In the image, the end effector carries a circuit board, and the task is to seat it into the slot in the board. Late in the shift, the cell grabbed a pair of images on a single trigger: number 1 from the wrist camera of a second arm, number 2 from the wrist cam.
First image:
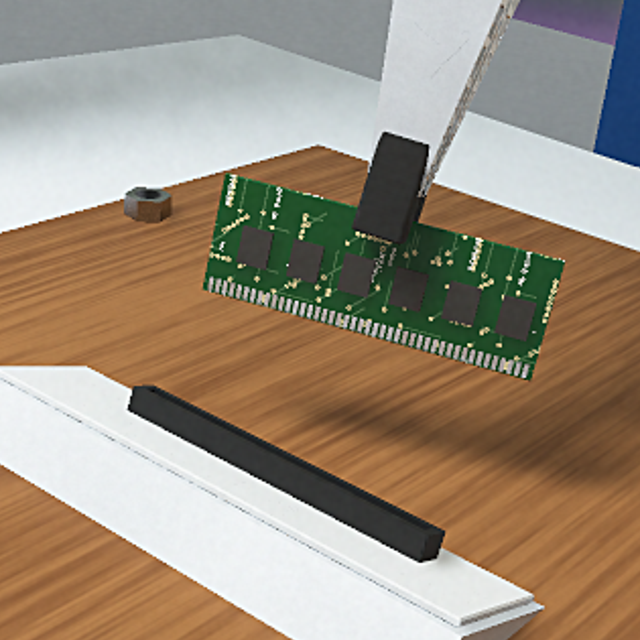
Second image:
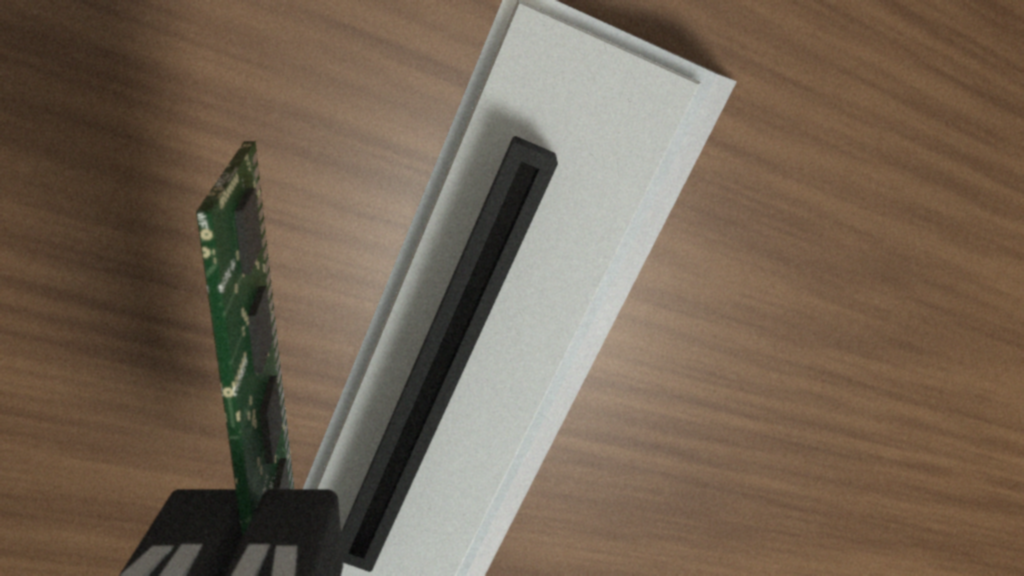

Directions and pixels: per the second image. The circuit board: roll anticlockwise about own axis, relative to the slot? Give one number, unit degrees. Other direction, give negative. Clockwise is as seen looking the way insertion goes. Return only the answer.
23
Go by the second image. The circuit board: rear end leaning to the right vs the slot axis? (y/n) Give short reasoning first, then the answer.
Leading end at (281, 418)
10 mm back along its center line: (273, 453)
If it were straight, that would be at (265, 451)
The difference has a component of 8.2 px to the right
At about 6.82 px/mm, that's 8.2 / 6.82 = 1.2 mm
Its rear end leans asin(1.2 / 10) = 7° that way, so its leading end points to the left
Answer: yes
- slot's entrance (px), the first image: (278, 453)
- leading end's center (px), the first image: (362, 333)
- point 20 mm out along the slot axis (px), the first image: (301, 379)
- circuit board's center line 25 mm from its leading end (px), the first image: (385, 242)
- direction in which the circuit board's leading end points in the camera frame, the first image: [-0.20, 0.92, 0.32]
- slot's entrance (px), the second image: (435, 377)
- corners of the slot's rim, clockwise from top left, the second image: (520, 162), (539, 170), (364, 558), (348, 552)
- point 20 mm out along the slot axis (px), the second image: (426, 427)
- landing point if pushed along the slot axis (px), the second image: (322, 337)
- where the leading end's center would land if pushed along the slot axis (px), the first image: (327, 447)
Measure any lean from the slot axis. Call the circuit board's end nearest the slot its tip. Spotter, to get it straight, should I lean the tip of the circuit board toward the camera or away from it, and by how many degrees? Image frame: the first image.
Toward the camera, 6°
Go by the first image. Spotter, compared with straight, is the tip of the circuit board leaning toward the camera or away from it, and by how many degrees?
Away from the camera, 6°
